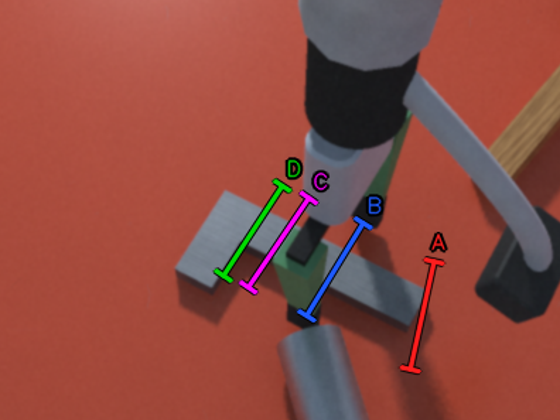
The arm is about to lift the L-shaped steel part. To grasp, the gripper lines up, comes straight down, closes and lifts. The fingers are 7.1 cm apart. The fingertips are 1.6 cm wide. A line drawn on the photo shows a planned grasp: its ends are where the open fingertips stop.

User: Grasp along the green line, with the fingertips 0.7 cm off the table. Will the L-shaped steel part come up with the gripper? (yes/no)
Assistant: no
